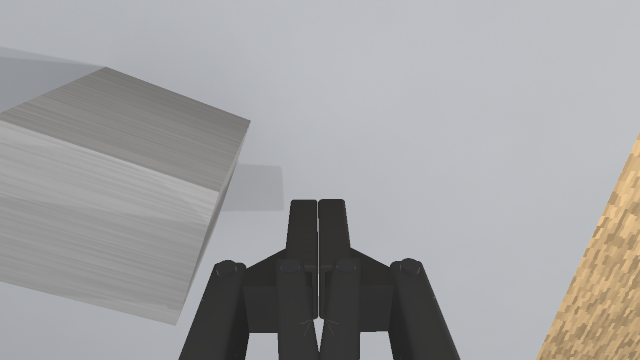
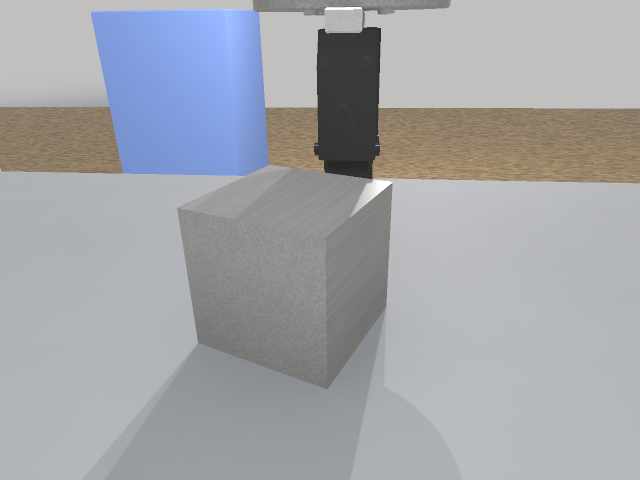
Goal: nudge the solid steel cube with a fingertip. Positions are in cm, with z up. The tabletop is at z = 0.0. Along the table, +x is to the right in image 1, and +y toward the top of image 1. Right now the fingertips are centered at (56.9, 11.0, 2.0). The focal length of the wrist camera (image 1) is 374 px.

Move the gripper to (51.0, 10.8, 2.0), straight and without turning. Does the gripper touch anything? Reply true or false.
true
